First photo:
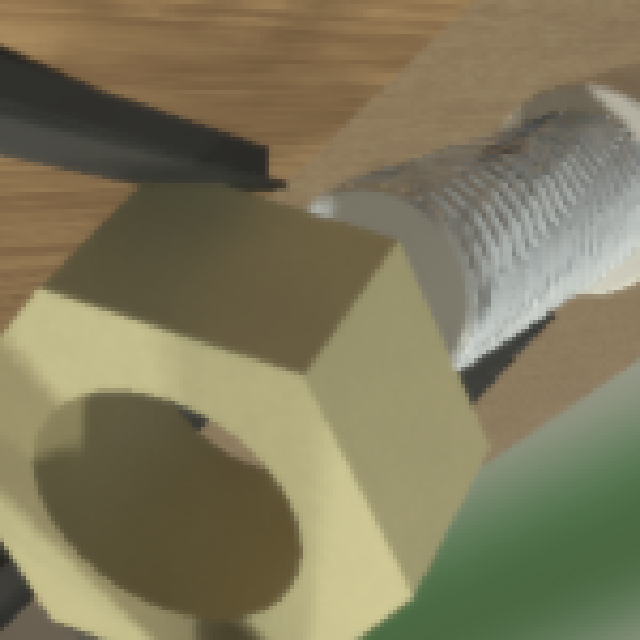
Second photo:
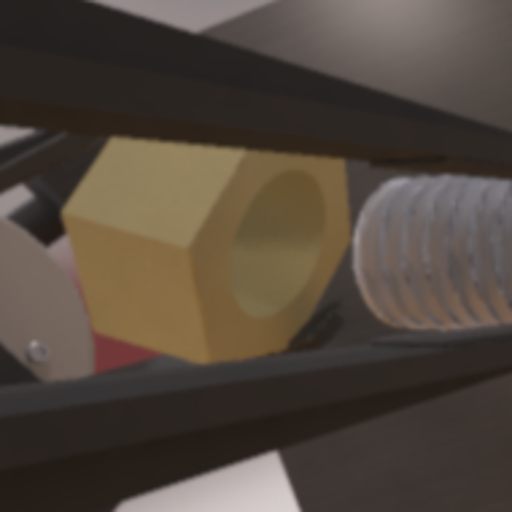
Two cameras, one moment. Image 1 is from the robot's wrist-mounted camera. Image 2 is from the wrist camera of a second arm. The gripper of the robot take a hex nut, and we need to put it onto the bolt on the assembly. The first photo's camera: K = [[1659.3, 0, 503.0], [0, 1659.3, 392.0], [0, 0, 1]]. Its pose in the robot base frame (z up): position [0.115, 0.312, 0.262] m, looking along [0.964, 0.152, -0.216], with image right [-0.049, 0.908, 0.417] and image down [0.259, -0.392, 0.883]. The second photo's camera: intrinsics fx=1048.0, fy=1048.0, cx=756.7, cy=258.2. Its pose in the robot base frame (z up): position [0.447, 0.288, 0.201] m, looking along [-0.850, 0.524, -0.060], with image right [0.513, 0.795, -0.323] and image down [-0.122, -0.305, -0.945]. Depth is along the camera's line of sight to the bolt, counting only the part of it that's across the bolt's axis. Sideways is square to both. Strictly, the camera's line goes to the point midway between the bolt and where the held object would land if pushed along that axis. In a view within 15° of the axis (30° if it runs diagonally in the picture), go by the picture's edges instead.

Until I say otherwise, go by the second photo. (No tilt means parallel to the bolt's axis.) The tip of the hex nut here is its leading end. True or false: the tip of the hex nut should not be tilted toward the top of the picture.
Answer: False
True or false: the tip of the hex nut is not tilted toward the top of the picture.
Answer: True
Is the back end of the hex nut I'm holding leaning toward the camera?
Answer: Yes.
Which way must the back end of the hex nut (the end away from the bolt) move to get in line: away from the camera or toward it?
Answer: Away from the camera
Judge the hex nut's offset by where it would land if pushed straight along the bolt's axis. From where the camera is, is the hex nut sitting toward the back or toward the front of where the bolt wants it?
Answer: front
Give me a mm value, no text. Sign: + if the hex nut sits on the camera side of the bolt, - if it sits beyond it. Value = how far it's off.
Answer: 2
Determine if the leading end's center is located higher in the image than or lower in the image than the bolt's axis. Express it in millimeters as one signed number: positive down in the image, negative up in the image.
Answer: -2
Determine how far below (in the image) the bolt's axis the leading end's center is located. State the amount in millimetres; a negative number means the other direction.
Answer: -2
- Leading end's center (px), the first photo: (266, 371)
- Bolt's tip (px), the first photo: (370, 293)
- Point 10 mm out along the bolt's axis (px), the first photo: (327, 315)
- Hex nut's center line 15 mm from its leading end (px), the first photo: (194, 470)
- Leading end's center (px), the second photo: (281, 243)
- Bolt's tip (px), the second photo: (402, 253)
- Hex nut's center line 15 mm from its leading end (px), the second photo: (198, 219)
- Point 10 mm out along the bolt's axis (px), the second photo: (351, 254)
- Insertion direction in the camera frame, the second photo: [0.94, -0.01, -0.34]
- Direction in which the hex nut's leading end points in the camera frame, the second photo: [0.96, 0.26, -0.12]
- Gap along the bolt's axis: 23 mm
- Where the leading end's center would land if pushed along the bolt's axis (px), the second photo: (395, 241)
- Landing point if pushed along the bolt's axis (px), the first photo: (372, 316)
